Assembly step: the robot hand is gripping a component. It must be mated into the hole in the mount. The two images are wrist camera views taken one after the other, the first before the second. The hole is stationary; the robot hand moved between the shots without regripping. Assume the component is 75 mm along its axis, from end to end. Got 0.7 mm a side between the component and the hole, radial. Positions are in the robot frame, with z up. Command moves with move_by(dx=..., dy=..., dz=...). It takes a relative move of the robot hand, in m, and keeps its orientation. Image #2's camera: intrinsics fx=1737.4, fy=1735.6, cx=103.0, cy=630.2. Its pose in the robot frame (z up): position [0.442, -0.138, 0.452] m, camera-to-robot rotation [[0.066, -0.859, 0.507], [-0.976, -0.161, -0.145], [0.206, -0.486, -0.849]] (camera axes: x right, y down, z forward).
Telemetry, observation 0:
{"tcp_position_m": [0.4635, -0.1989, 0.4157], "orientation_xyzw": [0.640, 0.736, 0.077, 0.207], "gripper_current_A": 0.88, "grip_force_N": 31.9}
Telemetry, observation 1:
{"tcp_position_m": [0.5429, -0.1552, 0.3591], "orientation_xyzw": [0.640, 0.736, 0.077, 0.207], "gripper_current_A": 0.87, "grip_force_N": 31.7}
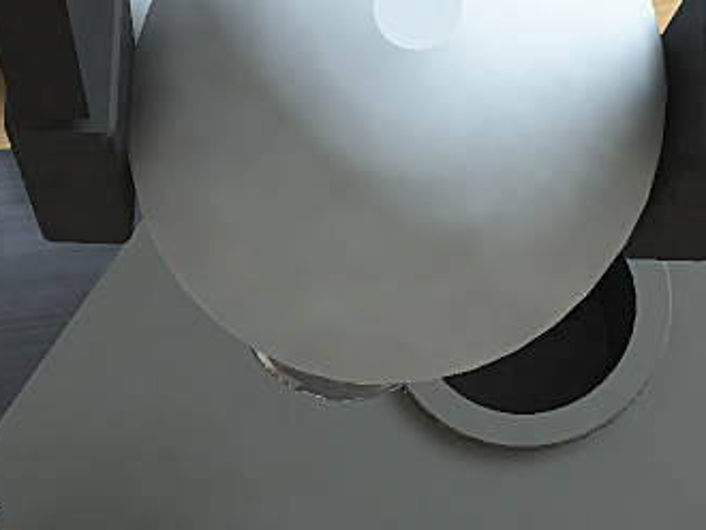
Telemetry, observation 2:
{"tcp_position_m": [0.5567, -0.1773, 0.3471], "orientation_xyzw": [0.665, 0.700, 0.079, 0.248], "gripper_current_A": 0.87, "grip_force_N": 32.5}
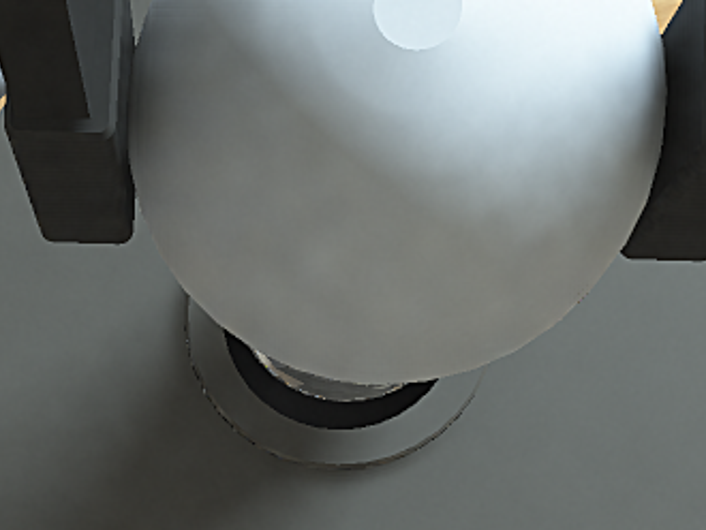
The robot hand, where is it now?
[0.5567, -0.1773, 0.3471]
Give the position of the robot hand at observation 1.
[0.5429, -0.1552, 0.3591]
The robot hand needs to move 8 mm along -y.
move_by(dx=0.0000, dy=-0.0080, dz=0.0000)
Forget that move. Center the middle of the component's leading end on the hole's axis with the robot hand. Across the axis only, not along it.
move_by(dx=-0.0003, dy=0.0000, dz=-0.0002)
